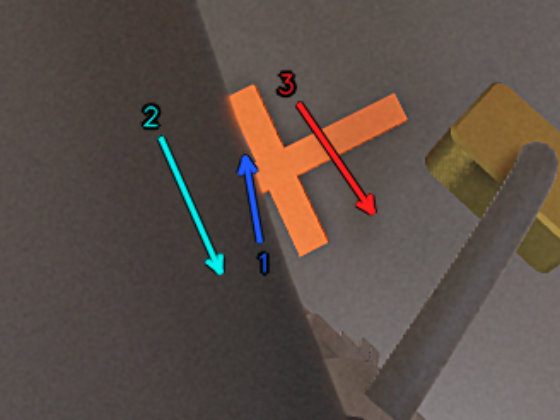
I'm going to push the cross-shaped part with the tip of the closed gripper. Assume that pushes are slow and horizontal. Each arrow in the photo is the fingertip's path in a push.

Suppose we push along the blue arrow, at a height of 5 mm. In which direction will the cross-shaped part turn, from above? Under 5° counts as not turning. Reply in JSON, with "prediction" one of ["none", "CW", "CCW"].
{"prediction": "CW"}
